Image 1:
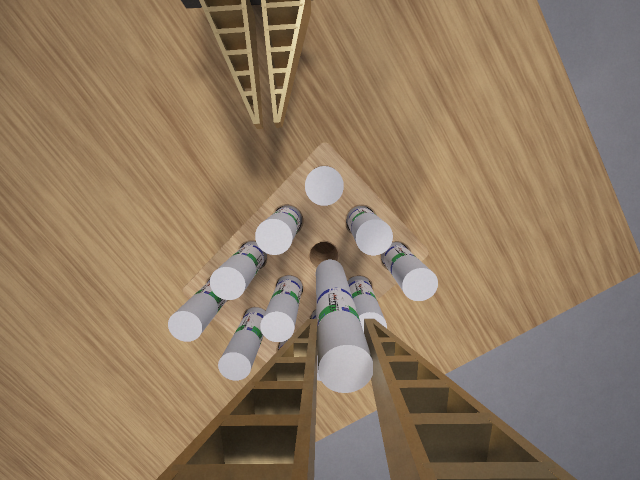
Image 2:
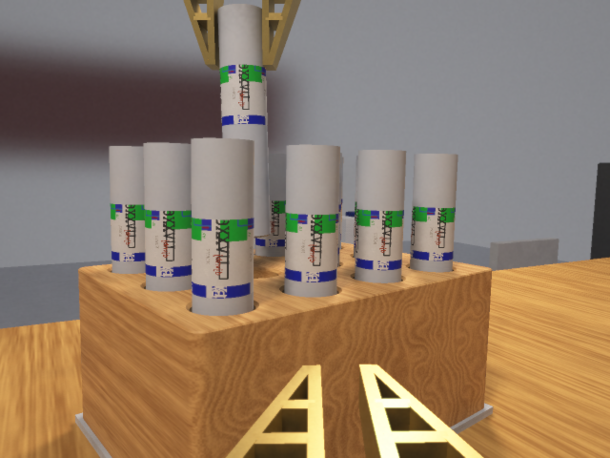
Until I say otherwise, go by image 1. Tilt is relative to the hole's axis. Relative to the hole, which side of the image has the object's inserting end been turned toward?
Left

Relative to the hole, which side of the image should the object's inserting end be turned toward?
Right

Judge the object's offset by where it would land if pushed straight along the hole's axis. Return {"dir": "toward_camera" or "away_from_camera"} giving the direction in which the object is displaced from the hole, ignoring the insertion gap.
{"dir": "away_from_camera"}

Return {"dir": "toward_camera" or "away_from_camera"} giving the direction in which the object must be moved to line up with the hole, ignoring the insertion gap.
{"dir": "toward_camera"}

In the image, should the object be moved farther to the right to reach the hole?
No

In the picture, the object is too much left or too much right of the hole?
Too much right

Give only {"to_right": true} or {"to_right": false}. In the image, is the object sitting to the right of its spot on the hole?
{"to_right": true}
